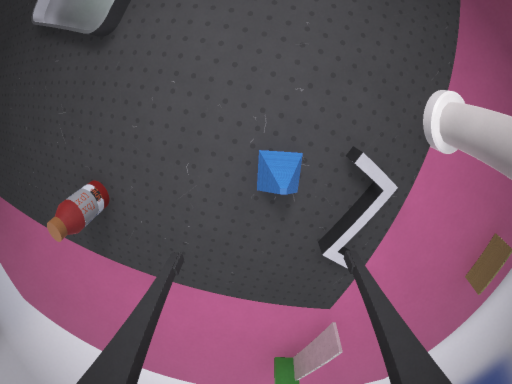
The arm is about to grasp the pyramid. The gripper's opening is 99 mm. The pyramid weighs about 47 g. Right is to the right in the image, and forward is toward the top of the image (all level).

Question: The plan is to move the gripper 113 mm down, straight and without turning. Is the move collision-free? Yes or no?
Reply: Yes

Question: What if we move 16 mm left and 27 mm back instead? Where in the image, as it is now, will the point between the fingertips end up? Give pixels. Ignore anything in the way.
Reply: (239, 286)

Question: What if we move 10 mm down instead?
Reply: (263, 247)
